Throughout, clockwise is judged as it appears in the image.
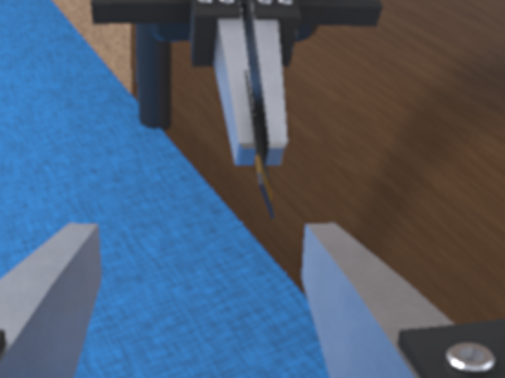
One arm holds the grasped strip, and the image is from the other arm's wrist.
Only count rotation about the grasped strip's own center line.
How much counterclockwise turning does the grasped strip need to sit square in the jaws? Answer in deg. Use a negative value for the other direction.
-18
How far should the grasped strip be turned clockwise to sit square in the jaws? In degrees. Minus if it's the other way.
18
